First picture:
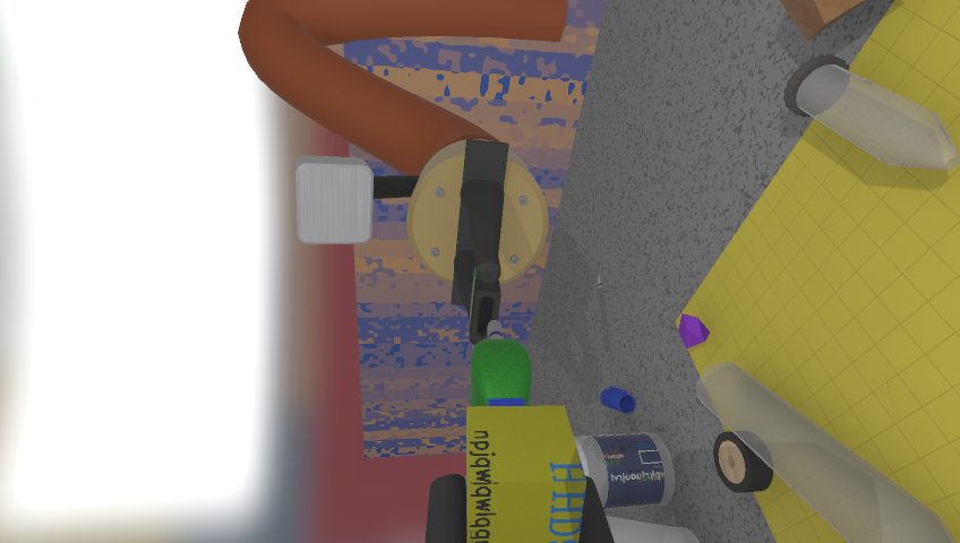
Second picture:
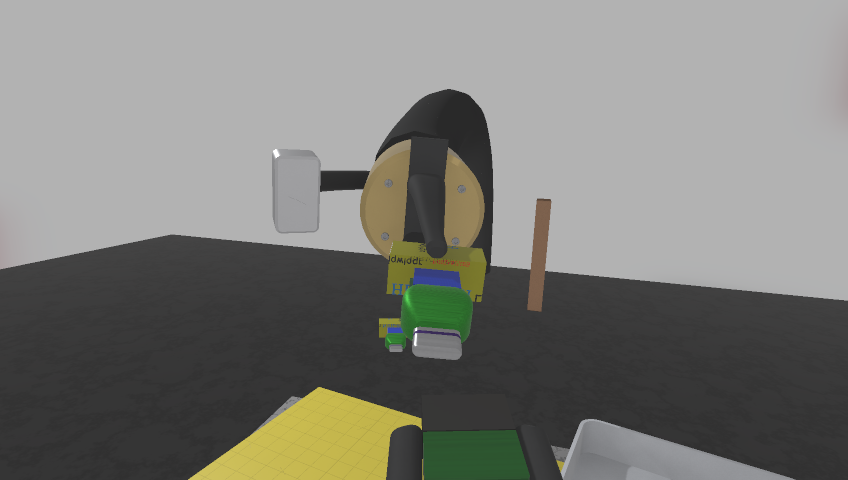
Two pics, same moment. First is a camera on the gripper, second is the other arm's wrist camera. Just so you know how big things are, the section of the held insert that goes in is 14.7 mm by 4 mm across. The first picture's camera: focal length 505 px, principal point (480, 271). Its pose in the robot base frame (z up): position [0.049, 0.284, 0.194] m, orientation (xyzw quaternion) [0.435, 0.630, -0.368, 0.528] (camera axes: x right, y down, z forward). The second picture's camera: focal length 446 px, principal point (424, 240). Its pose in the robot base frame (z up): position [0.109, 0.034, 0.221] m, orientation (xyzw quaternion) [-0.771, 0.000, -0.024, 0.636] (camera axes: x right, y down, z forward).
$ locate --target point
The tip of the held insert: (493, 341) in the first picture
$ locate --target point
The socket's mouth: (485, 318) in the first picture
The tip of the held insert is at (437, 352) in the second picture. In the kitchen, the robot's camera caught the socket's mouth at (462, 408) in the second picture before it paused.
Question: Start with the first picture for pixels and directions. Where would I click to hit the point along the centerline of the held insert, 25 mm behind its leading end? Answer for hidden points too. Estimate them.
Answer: (499, 393)
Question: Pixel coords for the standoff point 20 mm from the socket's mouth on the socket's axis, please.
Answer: (488, 346)
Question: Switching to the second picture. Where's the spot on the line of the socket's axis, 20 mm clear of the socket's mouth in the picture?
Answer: (454, 360)
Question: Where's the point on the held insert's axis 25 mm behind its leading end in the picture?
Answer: (436, 312)
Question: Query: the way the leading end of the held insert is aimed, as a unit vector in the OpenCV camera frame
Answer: [-0.02, 0.31, -0.95]
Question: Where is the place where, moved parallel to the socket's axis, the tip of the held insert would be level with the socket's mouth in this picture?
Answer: (442, 411)
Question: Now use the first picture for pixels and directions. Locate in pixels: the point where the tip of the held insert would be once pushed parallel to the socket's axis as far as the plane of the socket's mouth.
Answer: (489, 305)
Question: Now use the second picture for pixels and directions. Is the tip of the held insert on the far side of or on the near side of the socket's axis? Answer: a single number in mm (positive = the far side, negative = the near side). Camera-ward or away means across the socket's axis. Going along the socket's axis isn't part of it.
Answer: 0
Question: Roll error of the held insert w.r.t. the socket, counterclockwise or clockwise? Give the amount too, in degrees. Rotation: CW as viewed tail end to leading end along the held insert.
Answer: 5° counterclockwise
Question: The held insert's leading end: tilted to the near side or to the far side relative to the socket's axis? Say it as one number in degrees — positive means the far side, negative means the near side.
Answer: -1
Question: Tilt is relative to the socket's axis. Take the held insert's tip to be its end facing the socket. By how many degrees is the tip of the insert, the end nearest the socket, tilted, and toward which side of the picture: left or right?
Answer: 3° to the left
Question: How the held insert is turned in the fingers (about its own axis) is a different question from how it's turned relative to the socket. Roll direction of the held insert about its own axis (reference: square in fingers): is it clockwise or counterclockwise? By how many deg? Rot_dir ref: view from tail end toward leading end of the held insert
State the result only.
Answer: 0°
